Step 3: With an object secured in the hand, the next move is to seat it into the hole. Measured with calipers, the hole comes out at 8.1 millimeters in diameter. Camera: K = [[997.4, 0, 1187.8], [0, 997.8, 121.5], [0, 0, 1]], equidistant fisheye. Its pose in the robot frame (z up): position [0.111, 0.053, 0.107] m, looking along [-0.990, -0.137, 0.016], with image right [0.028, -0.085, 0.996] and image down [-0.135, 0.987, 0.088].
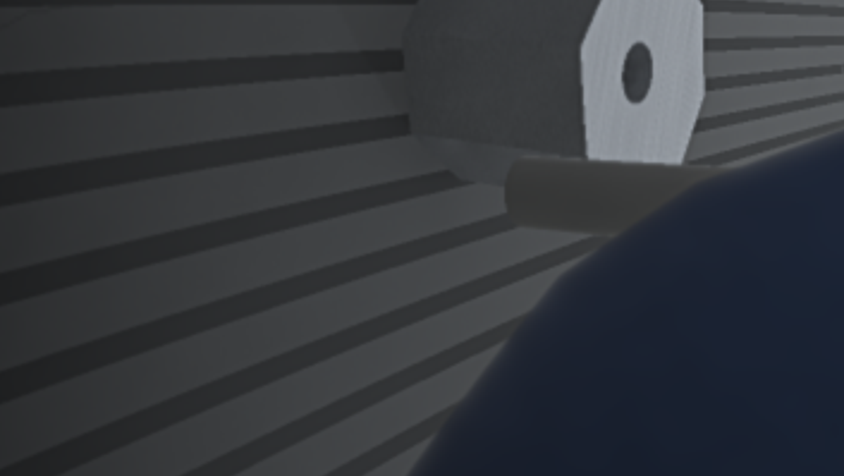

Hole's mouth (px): [637, 73]
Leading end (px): [525, 191]
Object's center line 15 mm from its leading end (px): [634, 200]
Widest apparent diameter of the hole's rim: 63 px
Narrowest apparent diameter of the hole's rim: 31 px
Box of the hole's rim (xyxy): [622, 41, 652, 104]
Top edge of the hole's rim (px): [641, 42]
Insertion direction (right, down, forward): [-1.00, -0.09, -0.02]
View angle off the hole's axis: 59°
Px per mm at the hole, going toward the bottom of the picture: 7.7
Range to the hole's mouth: 13.6 cm
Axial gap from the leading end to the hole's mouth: 0.4 mm
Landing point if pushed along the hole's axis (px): [523, 191]
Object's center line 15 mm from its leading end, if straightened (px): [636, 208]
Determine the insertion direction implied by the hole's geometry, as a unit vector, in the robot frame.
[0.00, 0.00, -1.00]
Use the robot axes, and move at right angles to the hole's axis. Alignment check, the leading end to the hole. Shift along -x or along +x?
-x
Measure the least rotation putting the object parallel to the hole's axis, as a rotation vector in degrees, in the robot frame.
[-3, -2, 0]
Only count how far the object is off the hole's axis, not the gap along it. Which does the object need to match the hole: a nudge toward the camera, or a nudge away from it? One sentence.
It needs a nudge away from the camera.
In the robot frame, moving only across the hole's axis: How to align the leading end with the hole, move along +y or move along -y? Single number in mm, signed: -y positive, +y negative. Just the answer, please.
+17.0
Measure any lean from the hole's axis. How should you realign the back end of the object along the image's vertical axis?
Tilt it down
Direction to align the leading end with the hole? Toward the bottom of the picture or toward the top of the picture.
Up
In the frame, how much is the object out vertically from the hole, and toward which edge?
15.4 mm, toward the bottom edge
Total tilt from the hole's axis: 4°
